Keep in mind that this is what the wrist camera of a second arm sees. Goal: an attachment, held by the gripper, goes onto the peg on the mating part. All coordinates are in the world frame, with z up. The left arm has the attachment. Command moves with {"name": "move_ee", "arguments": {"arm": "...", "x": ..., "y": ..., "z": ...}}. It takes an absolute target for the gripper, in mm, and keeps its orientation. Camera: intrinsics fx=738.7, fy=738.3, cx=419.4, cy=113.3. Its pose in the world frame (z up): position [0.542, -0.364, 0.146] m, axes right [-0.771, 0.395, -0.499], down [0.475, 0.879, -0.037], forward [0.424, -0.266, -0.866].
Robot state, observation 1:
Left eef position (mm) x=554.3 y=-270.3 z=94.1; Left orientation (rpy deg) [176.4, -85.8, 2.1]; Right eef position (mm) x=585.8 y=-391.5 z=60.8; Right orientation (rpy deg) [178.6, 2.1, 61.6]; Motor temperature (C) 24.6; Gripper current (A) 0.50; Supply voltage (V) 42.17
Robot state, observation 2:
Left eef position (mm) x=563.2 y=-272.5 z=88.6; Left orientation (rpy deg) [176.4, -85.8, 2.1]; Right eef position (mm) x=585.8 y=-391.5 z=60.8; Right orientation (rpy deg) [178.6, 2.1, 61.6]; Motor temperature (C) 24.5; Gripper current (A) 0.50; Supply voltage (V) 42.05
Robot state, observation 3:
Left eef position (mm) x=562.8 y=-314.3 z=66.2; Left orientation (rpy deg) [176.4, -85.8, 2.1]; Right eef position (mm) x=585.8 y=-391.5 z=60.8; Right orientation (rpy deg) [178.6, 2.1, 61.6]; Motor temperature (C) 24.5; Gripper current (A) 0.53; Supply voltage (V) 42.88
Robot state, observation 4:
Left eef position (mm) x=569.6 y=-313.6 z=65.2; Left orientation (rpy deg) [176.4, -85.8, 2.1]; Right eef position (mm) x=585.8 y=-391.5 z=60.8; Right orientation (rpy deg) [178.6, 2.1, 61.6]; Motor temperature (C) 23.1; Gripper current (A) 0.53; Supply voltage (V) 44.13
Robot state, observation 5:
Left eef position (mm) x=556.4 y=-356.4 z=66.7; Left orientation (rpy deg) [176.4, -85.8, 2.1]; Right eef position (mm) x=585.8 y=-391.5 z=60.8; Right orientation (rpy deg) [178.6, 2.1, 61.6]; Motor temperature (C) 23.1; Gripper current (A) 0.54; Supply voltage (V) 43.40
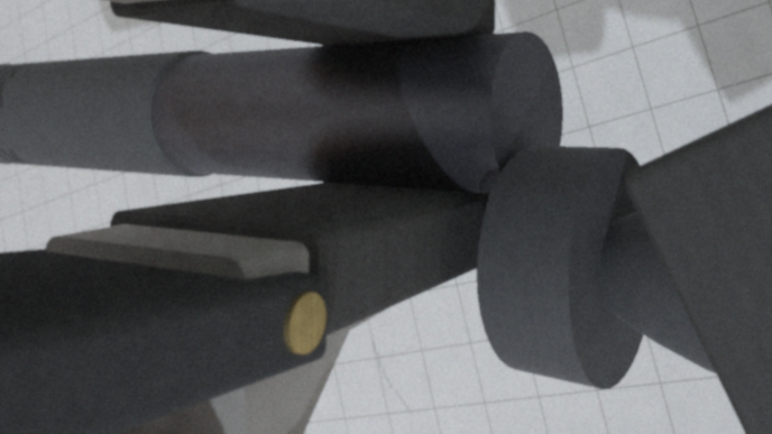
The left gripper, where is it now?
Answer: x=556.4 y=-356.4 z=66.7
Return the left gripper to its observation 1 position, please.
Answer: {"name": "move_ee", "arguments": {"arm": "left", "x": 554.3, "y": -270.3, "z": 94.1}}
